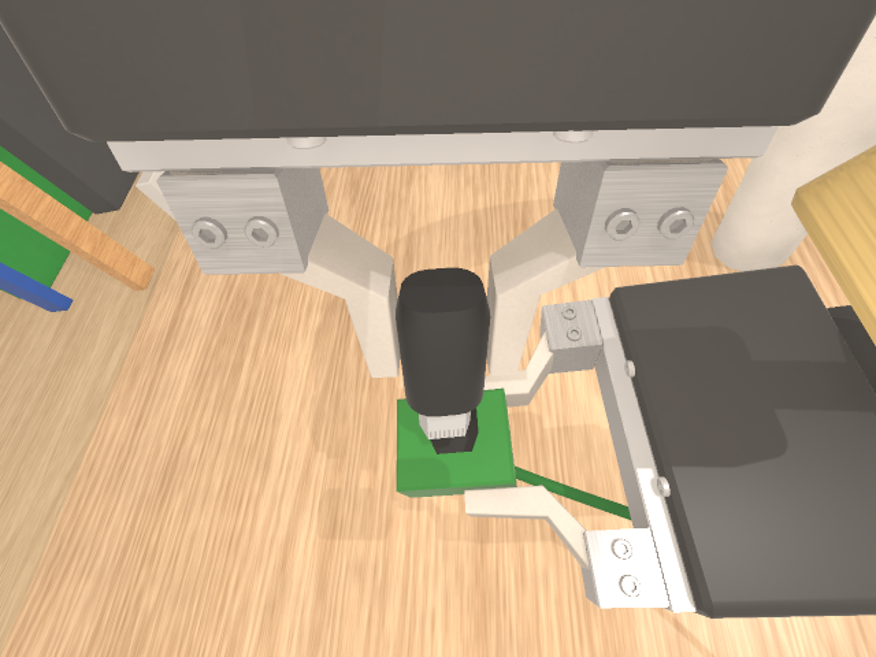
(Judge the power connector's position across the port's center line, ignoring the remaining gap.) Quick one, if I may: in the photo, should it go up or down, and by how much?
Down, 1.2 mm
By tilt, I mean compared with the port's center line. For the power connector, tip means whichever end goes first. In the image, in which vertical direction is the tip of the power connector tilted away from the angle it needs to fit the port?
Down
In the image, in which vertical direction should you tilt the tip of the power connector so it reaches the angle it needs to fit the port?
Up
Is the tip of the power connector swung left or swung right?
It's swung left.
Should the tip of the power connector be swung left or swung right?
It should be swung right.
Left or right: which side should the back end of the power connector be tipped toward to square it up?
Left
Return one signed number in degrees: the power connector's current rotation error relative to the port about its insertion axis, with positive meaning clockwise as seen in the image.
-5
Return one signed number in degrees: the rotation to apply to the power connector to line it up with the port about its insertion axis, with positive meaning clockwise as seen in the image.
5
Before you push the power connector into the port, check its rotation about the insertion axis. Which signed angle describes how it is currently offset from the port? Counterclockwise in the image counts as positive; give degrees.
+5°
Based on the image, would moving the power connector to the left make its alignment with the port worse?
Yes
